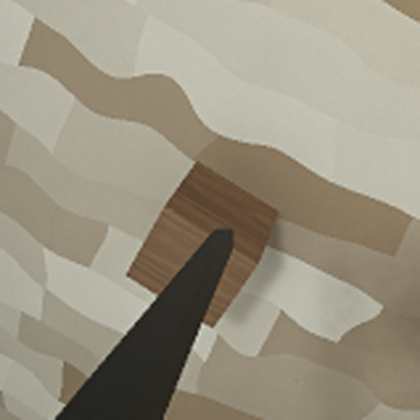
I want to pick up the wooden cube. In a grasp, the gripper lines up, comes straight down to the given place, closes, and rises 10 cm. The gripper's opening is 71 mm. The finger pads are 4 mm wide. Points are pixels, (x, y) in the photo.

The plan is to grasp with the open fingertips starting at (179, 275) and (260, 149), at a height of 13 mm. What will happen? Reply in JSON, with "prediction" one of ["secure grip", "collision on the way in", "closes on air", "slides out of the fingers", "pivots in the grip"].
{"prediction": "secure grip"}
